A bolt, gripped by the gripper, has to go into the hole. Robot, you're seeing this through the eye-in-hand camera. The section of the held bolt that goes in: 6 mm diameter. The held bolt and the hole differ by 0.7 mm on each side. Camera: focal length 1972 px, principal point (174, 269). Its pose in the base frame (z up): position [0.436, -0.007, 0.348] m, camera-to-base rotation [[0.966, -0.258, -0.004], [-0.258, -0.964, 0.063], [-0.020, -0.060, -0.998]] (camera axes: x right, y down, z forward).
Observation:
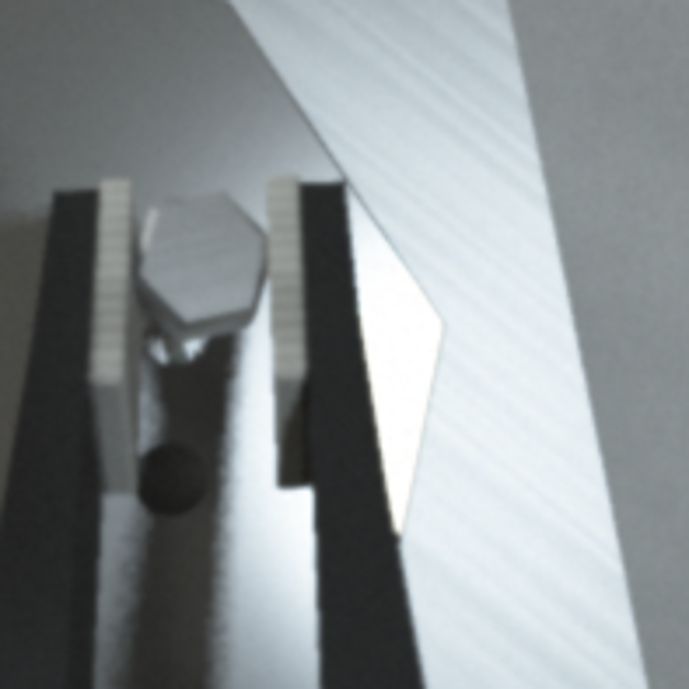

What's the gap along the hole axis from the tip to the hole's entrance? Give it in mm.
Can't tell exactly when looking along the axis: probably 9 to 29 mm. A side view would help.
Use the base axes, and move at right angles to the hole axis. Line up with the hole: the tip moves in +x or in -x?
-x
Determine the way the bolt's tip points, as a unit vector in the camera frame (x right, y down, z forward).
[-0.07, 0.22, 0.97]
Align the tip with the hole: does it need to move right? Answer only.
no
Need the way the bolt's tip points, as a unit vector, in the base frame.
[-0.13, -0.13, -0.98]
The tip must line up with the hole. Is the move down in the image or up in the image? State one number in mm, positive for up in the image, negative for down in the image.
-13.7
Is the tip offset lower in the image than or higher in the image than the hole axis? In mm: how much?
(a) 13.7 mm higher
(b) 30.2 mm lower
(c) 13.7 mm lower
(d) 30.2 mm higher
a
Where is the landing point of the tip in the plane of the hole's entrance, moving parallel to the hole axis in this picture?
(181, 338)
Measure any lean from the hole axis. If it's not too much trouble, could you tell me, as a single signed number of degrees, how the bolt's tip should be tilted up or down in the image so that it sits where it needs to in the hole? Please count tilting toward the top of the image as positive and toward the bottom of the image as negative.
+9°
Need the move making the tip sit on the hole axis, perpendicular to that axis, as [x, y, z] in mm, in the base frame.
[-4.6, -13.0, 0.0]
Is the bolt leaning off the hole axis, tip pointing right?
no
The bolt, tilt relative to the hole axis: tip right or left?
left
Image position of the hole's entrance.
(170, 480)
